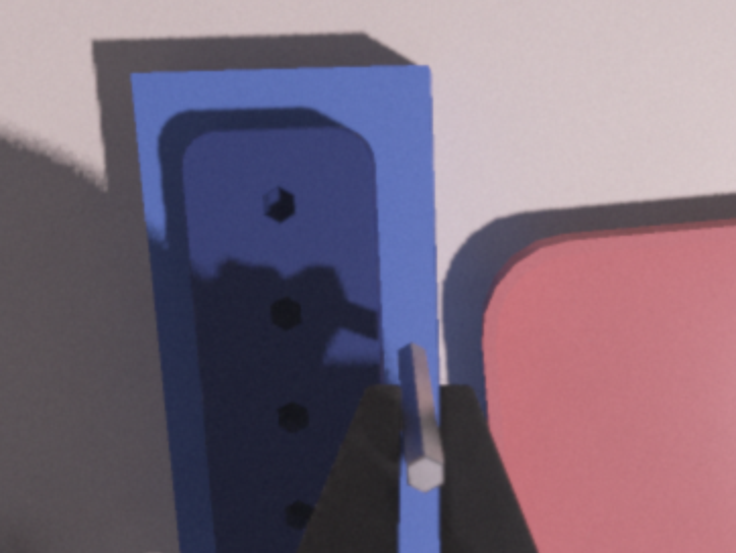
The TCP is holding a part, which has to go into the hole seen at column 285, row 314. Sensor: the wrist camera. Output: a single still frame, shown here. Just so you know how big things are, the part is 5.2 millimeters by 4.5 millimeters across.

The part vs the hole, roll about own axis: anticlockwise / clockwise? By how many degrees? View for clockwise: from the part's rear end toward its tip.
Clockwise, 1°
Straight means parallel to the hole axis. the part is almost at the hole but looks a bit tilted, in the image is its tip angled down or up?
its tip is angled up.
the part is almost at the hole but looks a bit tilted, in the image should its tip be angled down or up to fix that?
its tip should be angled down.
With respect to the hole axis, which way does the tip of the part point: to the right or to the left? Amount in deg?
Left, 4°
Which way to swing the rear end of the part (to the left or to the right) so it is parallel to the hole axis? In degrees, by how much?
Left, 4°
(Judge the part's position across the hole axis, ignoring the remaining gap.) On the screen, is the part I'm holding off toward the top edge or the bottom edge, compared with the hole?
bottom
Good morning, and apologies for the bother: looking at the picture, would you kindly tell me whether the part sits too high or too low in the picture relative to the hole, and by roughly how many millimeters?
Too low, by 5.2 mm
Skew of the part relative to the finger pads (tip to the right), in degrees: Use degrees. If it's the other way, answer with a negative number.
-3
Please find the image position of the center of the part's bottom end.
[411, 356]
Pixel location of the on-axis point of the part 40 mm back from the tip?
[422, 453]
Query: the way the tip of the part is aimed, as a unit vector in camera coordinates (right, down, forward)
[-0.06, -0.38, 0.92]
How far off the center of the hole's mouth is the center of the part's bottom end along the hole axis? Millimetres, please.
Hard to tell when looking along the axis: roughly 3 to 22 mm. A side view would help.
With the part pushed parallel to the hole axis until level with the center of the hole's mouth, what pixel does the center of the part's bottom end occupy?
[414, 344]
